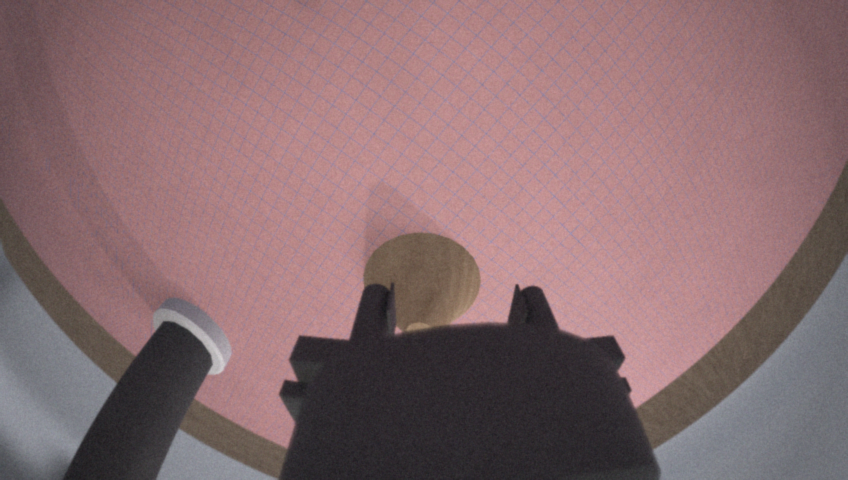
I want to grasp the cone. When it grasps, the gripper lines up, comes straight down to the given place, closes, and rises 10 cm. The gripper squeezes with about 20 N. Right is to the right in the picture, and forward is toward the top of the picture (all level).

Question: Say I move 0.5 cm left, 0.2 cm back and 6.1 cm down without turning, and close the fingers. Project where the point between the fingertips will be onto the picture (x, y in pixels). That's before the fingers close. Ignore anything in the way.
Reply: (437, 231)

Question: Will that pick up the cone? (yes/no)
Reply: no

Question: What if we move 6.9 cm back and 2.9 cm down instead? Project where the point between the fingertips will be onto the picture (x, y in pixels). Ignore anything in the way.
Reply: (444, 362)

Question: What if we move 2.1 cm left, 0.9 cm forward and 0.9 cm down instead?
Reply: (398, 269)

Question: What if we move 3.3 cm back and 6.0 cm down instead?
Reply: (445, 281)

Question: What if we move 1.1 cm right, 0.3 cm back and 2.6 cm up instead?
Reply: (492, 364)

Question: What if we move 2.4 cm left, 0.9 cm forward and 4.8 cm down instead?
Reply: (399, 223)

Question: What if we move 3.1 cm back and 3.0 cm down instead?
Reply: (447, 313)

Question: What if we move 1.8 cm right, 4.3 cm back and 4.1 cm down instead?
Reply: (478, 315)

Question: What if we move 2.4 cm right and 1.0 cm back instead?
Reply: (513, 322)
